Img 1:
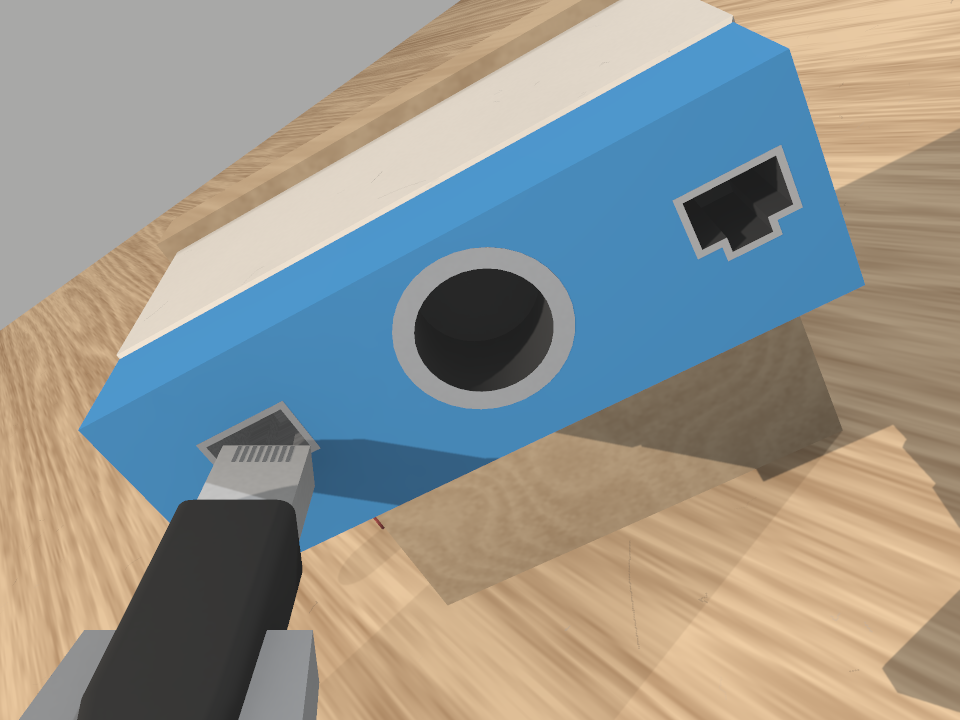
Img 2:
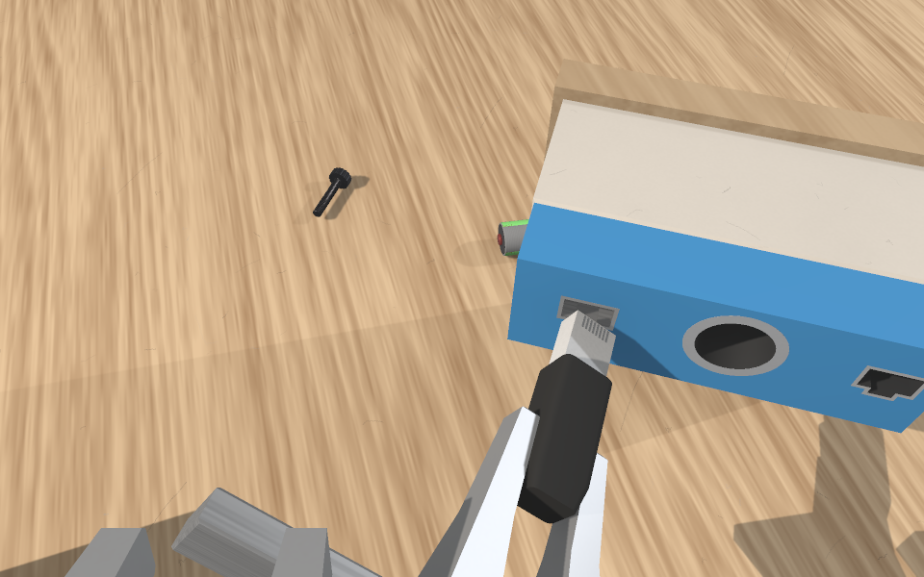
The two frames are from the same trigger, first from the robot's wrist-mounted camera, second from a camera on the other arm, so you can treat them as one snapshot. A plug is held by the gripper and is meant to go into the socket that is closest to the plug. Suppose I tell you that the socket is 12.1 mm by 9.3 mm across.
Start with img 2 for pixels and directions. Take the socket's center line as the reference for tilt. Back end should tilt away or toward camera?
away
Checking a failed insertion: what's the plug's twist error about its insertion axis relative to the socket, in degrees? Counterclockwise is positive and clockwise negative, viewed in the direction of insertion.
-28°
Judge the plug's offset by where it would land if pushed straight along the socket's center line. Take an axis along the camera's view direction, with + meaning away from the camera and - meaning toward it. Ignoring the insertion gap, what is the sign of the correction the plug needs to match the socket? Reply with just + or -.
-
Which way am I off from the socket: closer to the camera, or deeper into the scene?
Deeper into the scene.
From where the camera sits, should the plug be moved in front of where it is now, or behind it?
in front
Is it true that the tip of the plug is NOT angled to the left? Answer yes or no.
yes
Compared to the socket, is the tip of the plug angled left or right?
Right.
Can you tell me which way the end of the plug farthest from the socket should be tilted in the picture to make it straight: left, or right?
Right
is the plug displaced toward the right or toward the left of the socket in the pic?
toward the right
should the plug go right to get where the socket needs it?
no
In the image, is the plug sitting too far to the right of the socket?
Yes
